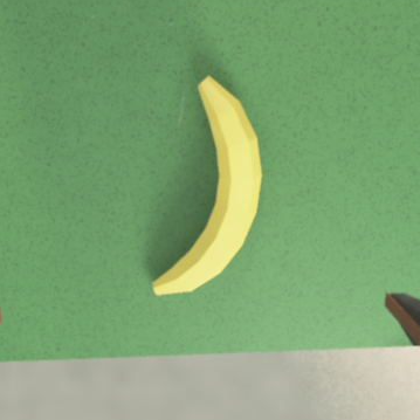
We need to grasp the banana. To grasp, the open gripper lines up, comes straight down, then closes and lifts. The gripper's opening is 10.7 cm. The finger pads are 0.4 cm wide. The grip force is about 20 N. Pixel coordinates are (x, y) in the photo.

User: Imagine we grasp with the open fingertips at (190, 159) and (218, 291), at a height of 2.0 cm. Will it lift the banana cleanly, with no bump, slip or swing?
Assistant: No
